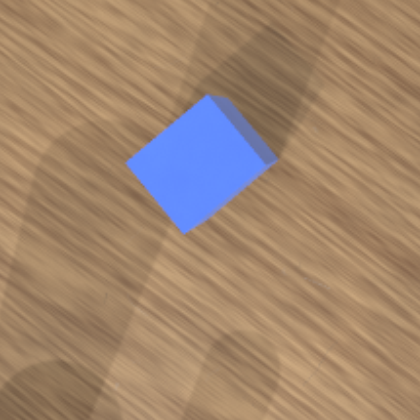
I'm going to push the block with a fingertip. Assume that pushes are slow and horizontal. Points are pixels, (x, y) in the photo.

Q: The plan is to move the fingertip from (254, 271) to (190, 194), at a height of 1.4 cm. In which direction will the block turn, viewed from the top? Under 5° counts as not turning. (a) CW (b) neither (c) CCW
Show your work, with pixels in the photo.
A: In the photo, it goes mostly up.
The center of mass is at (207, 161). Projected to the push's height, it's at (213, 159).
The push's line passes left of the center of mass.
Pushing up, left of the center of mass, turns it clockwise.
Answer: a
